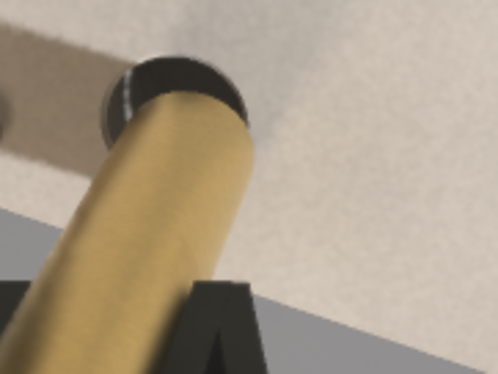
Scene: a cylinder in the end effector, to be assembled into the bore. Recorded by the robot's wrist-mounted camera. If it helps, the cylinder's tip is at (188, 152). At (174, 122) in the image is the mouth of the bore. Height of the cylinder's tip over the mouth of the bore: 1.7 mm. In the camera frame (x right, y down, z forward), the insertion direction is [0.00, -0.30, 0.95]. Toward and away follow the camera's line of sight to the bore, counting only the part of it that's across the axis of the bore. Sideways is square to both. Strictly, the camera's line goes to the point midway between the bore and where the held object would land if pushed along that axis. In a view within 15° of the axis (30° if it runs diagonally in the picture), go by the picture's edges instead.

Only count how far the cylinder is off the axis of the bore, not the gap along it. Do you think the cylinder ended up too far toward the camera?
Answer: No
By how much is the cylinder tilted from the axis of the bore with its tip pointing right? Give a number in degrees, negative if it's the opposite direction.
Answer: -1
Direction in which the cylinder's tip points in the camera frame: [-0.01, -0.30, 0.95]
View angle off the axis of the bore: 22°
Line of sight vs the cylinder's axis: 23°
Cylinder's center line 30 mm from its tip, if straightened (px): (102, 318)
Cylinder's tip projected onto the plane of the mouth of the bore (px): (192, 144)
